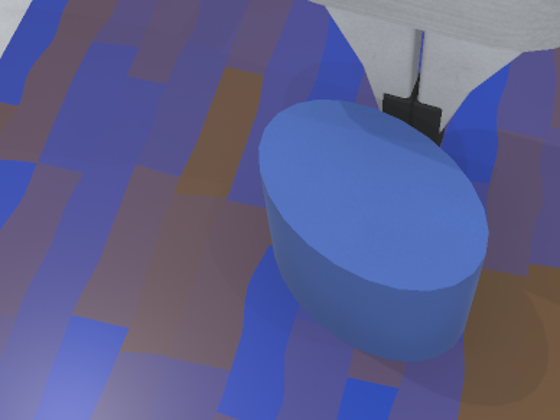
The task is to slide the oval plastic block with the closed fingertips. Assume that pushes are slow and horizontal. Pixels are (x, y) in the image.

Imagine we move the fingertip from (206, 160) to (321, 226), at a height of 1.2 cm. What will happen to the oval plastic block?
It slides along with almost no turn.

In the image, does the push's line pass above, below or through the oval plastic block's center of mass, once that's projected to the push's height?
Through it

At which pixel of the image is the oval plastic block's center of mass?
(368, 233)

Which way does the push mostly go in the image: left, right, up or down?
right
